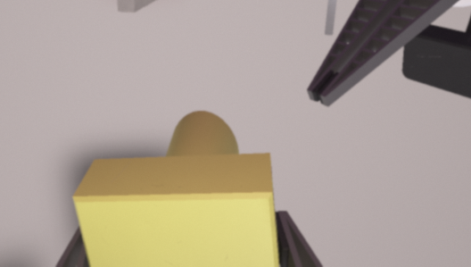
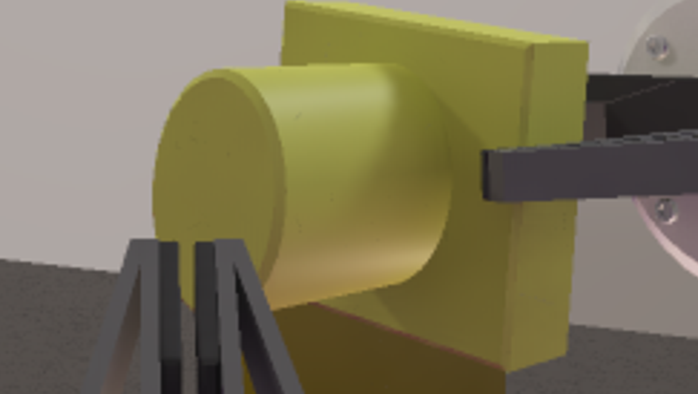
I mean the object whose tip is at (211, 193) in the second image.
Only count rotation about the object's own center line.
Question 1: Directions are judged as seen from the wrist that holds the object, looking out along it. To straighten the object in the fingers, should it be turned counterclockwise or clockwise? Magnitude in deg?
8 degrees clockwise
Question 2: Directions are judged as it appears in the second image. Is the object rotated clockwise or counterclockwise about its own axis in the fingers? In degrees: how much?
8 degrees clockwise
